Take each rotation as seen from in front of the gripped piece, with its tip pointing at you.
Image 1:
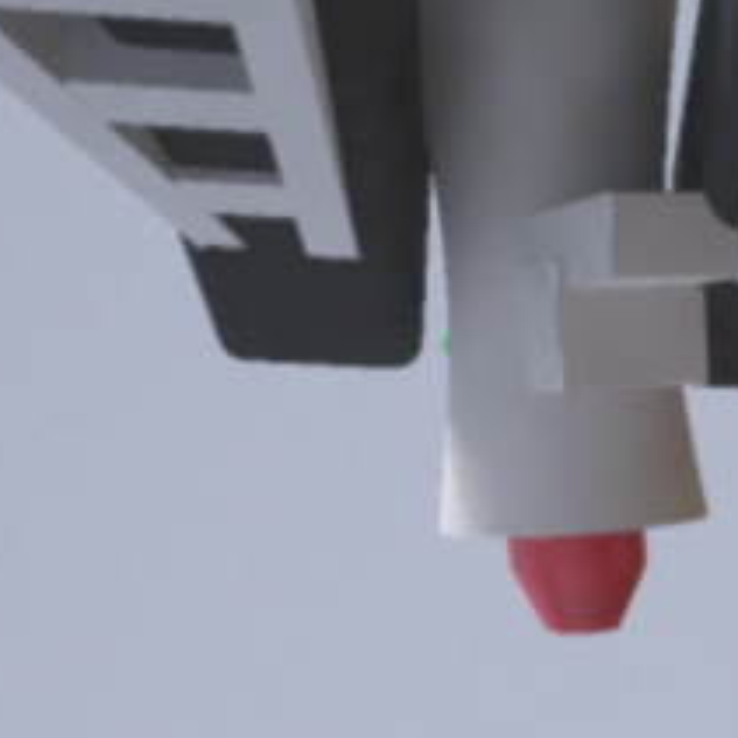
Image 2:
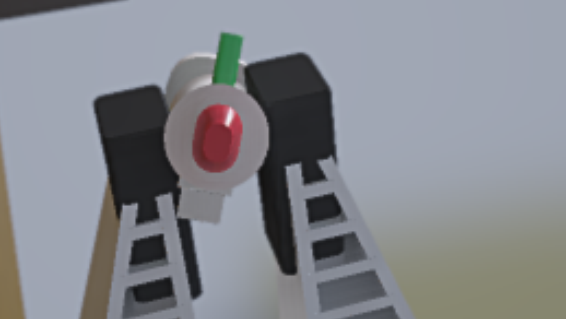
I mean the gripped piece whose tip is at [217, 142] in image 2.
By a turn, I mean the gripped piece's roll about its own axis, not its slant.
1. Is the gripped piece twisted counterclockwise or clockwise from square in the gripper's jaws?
clockwise
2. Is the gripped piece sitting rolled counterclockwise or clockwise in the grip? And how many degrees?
22.0° clockwise
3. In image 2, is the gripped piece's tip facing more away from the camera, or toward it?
toward
